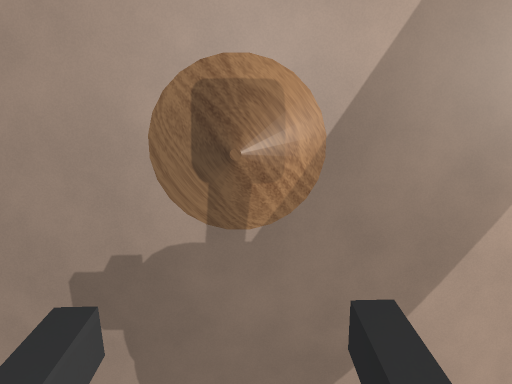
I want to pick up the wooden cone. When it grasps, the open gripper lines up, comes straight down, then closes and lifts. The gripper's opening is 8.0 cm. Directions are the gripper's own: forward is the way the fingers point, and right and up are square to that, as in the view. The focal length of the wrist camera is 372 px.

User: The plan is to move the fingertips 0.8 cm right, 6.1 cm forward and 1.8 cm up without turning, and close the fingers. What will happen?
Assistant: It slips out as the fingers close.

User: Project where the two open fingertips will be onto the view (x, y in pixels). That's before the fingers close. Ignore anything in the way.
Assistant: (164, 216) and (335, 212)

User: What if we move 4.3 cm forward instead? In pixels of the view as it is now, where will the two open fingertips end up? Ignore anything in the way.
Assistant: (139, 269) and (323, 265)

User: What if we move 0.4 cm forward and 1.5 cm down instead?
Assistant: (112, 361) and (343, 355)
